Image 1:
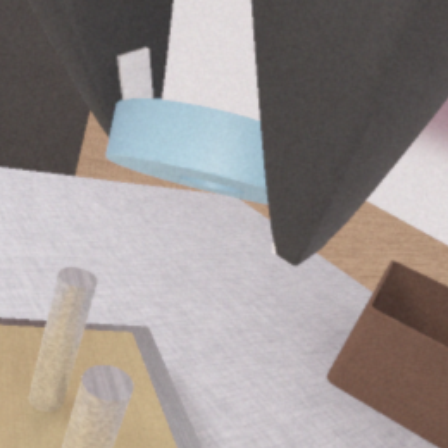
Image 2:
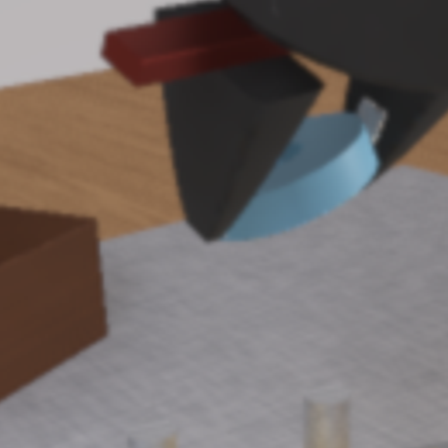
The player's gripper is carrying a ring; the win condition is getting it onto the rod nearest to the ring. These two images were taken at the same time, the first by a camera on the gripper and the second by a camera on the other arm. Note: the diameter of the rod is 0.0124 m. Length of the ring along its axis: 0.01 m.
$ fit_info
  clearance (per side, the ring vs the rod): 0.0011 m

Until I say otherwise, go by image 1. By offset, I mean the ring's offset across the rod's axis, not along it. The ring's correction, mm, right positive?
-7.5 mm
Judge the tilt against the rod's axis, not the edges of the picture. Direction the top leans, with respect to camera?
Away from the camera.
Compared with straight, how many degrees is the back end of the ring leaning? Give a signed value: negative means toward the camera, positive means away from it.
+19°
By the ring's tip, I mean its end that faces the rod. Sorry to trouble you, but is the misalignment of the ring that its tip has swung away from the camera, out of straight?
No
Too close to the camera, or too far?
Too far.
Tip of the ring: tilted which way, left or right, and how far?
6° to the right
